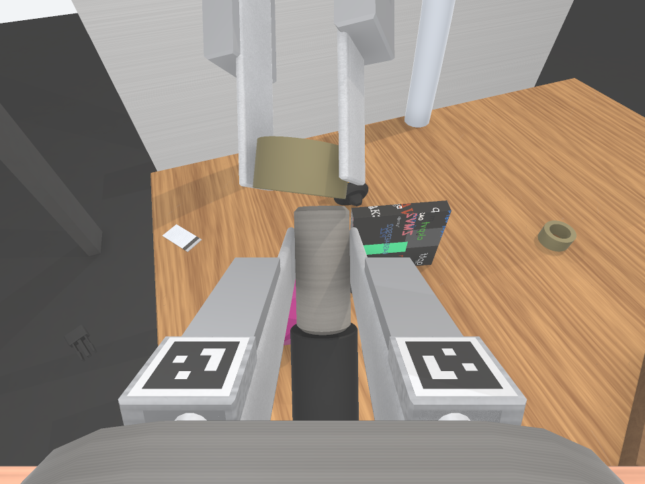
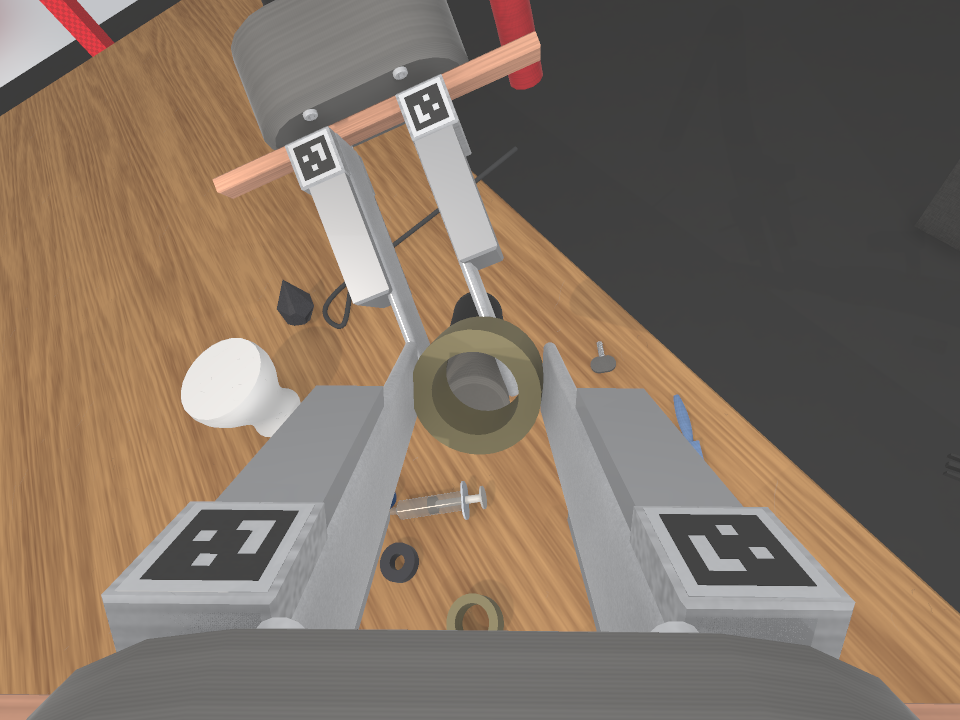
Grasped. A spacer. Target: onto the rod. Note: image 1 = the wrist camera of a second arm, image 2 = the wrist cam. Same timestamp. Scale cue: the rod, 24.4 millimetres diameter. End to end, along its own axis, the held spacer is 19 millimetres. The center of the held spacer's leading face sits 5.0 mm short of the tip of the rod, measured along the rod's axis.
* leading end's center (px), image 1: (299, 193)
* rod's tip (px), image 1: (321, 206)
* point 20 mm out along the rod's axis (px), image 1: (320, 161)
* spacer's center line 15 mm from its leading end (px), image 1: (303, 155)
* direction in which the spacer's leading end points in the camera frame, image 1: [-0.12, 0.98, 0.13]
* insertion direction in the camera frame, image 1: [0.02, 1.00, 0.06]
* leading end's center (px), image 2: (484, 374)
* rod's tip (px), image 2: (474, 412)
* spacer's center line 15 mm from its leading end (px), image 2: (476, 389)
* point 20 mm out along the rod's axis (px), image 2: (473, 438)
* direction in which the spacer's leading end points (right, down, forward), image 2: [0.16, -0.28, 0.95]
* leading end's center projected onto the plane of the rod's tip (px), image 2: (484, 369)
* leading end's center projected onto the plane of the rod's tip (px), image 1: (299, 205)
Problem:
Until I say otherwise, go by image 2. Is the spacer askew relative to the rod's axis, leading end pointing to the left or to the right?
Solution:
right
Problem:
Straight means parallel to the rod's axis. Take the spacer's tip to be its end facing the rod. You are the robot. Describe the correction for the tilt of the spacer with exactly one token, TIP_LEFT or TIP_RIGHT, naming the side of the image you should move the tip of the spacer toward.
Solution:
TIP_LEFT
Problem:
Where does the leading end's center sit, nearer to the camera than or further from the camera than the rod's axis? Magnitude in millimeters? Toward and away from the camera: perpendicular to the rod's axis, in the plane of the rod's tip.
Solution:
nearer, 15.2 mm
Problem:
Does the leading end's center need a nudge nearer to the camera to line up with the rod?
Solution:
no
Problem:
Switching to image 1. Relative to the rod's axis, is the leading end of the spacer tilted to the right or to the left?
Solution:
left
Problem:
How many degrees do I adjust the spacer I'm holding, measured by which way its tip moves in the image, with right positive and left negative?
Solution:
8°
